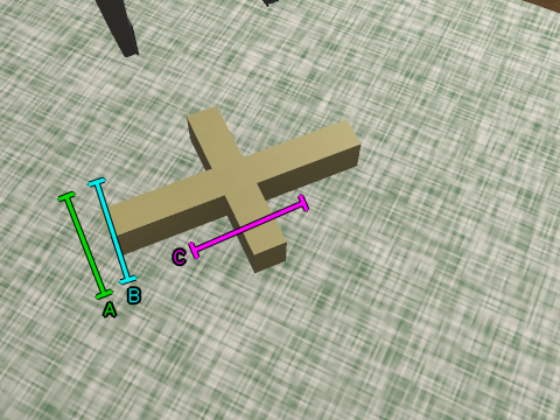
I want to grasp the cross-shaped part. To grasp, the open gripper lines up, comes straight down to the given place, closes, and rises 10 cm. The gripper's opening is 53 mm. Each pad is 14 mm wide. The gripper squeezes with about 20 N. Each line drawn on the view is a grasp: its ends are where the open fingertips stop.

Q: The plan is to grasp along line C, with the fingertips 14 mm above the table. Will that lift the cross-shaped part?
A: Yes
